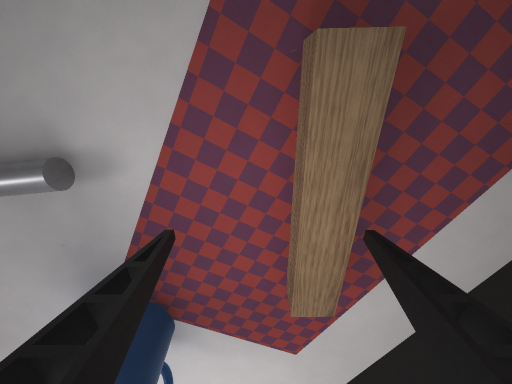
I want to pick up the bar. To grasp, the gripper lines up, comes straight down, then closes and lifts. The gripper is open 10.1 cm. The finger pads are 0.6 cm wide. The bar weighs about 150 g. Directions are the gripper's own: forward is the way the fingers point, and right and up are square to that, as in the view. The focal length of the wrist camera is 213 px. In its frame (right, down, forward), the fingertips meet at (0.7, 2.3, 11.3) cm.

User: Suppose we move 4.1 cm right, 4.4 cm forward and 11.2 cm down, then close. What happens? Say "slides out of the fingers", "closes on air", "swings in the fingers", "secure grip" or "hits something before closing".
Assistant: secure grip
